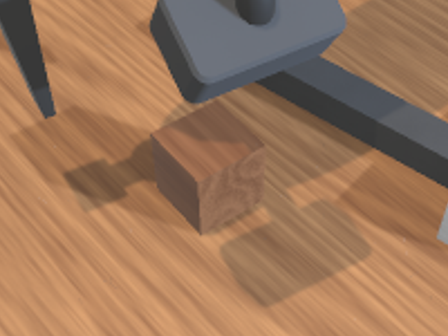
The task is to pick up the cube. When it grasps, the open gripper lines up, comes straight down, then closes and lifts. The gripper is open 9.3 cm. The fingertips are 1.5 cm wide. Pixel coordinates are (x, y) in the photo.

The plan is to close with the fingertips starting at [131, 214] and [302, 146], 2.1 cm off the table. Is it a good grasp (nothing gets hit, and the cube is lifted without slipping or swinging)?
Yes
